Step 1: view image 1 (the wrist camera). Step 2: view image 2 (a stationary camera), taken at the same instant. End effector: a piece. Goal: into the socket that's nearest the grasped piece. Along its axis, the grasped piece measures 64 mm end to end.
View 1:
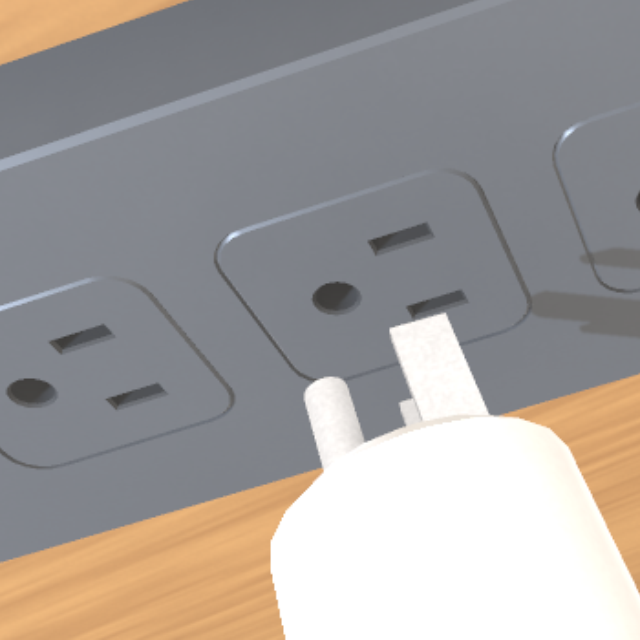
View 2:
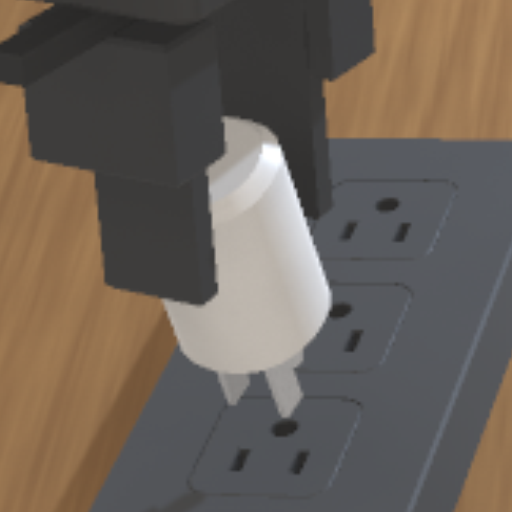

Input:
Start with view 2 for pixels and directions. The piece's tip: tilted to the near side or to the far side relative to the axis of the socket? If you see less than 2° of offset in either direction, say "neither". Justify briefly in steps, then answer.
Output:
Tip at (278, 382)
50 mm back along its center line: (216, 211)
If it were straight, that would be at (242, 176)
The difference has a component of 24.4 px to the near side
At about 2.66 px/mm, that's 24.4 / 2.66 = 9.2 mm
Its rear end leans asin(9.2 / 50) = 11° that way, so its tip points to the far side
Final answer: Far side
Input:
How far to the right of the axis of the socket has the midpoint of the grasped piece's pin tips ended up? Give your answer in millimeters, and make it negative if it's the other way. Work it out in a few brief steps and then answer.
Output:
Tip at (278, 382), socket at (276, 445)
Gap along the axis ≈ 16.1 mm
Pushed straight in, it lands at (289, 446)
Its miss has a component of 13.3 px right
Scale that way ≈ 4.92 px/mm
Offset = 13.3 / 4.92 = 2.7 mm
Final answer: 2.7
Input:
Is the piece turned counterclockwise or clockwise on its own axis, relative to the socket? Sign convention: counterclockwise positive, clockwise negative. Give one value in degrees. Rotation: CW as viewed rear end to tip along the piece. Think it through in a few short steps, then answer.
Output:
Across its tip, its midline runs from (258, 412) to (298, 352)
Matched to the socket, that would run from (268, 413) to (288, 351)
So it's rolled about 16° clockwise
Final answer: -16
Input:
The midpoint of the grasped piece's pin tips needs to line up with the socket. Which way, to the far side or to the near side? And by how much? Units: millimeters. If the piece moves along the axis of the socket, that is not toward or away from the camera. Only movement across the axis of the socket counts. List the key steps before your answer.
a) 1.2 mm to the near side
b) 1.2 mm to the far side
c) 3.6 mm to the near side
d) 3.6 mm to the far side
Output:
View 2: tip at (278, 382), socket at (276, 445)
View 1: tip at (376, 373), socket at (381, 285)
Let g be the gap along the axis, d the offset away from view 2's camera, and s the offset to the right in view 2
s ≈ 2.7 mm
In view 2 it looks 12.4 mm out along the axis: 0.81 g + 0.59 d = 12.4
In view 1 it looks -0.9 mm across the axis (right is positive): -0.74 d - 0.67 s = -0.9
Solving: g = 16.2 mm, d = -1.2 mm
Final answer: b
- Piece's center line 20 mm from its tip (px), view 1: (428, 523)
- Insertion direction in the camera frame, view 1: [-0.14, -0.67, 0.73]
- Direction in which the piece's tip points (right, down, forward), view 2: [0.16, 0.80, 0.58]
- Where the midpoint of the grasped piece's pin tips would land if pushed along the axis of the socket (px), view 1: (372, 269)
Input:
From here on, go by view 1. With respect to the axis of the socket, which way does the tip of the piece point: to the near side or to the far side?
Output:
Far side
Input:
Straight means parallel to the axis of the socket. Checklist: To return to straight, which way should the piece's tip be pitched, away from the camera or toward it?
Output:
The tip should be pitched 2° toward the camera.
